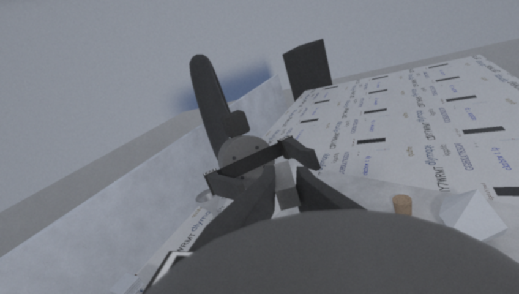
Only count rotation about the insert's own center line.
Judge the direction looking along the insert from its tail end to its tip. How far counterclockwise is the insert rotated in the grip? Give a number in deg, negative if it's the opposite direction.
+18.0
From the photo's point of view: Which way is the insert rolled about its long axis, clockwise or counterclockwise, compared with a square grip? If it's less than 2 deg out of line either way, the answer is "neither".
counterclockwise
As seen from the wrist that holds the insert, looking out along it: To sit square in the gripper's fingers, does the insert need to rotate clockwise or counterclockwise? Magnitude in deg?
clockwise, 18.0 deg
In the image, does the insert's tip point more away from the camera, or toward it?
away
